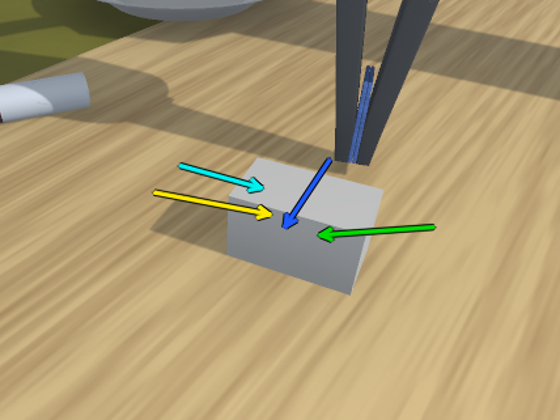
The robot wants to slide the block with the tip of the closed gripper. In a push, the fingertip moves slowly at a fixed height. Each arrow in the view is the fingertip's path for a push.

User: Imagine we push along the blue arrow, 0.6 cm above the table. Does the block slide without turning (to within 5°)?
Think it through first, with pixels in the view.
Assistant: The push goes from (329, 160) to (285, 226).
In the view, it goes mostly down.
The center of mass is at (302, 223). Projected to the push's height, it's at (299, 238).
The push's line passes left of the center of mass.
Pushing down, left of the center of mass, turns it counterclockwise.
Answer: No.
